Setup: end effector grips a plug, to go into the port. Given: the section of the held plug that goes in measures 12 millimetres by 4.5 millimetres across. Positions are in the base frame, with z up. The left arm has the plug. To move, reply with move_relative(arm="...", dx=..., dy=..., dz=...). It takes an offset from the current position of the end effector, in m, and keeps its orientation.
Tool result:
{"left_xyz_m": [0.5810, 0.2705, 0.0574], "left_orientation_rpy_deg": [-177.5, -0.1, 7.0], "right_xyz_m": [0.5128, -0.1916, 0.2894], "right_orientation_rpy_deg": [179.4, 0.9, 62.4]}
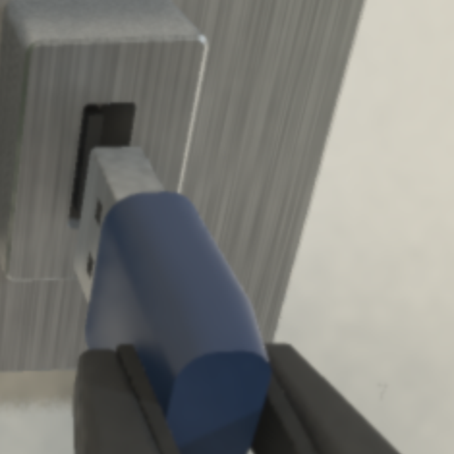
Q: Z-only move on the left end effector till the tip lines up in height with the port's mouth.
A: move_relative(arm="left", dx=0.0000, dy=0.0000, dz=-0.0065)

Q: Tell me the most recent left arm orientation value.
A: [-177.5, -0.1, 7.0]
